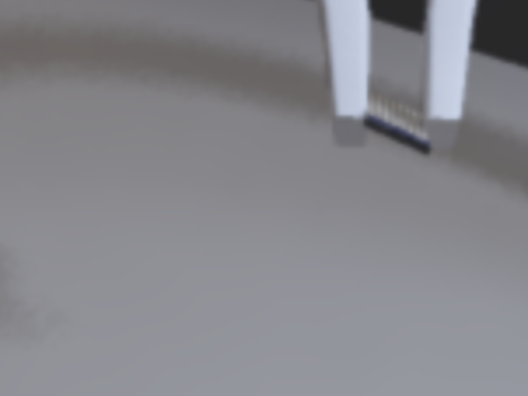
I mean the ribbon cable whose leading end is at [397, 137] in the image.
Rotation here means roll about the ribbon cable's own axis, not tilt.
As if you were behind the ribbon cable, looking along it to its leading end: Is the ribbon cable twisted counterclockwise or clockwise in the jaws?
counterclockwise
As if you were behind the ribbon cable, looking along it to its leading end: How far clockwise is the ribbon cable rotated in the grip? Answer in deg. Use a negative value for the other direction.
-23
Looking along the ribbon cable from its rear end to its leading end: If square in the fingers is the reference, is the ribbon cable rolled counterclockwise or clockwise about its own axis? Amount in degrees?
counterclockwise, 23°
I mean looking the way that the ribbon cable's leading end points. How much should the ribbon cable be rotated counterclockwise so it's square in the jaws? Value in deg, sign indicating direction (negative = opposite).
-23
